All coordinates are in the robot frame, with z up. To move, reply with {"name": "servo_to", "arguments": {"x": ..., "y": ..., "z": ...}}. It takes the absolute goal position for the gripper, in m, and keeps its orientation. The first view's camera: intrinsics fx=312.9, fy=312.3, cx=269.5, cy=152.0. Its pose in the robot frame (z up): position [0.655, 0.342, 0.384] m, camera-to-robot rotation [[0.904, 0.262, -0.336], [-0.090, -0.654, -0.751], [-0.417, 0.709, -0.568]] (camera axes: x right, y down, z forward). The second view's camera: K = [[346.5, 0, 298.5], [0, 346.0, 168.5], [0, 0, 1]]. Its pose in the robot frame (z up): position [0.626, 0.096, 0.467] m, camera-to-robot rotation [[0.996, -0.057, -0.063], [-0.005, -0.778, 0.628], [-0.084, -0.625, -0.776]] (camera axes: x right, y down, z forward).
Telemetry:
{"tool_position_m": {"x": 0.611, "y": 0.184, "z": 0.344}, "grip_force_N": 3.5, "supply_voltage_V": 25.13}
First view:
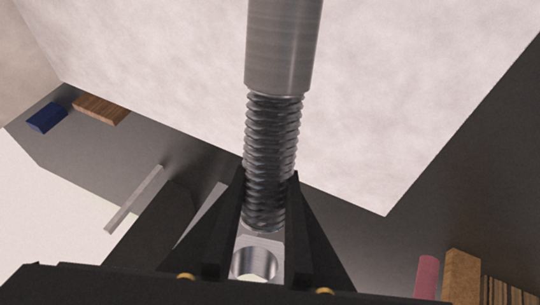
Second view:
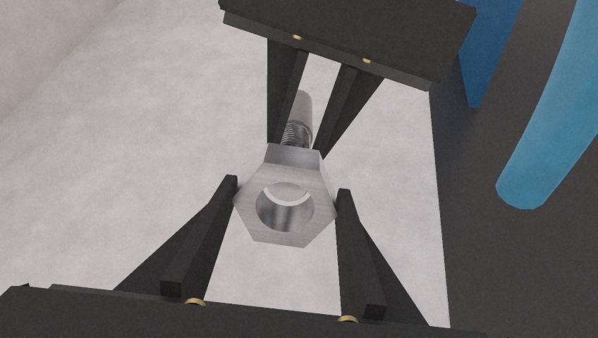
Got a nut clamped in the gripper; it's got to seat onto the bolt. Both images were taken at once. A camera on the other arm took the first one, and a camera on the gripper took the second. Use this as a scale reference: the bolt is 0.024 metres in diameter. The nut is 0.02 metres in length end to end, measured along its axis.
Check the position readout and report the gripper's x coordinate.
0.611
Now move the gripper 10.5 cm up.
{"name": "servo_to", "arguments": {"x": 0.611, "y": 0.184, "z": 0.449}}
